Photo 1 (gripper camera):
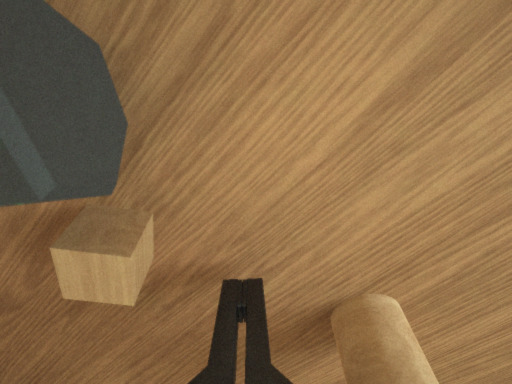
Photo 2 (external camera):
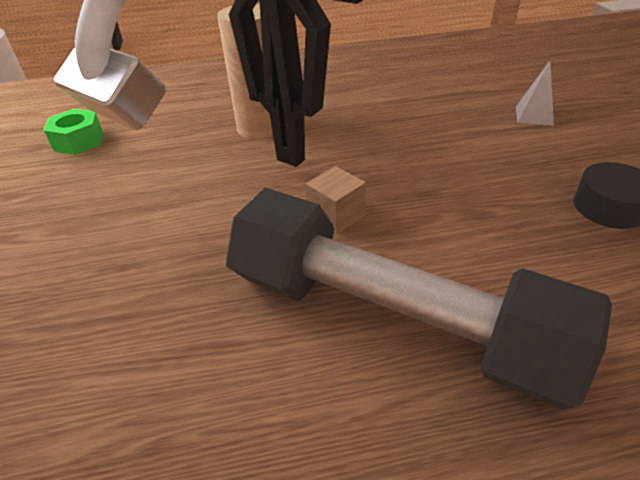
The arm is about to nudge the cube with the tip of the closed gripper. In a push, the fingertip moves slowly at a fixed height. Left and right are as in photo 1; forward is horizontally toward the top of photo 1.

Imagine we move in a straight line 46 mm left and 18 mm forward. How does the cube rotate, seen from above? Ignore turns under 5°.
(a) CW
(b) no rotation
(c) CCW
b

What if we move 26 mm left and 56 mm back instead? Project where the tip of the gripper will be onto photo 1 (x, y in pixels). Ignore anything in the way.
(199, 353)
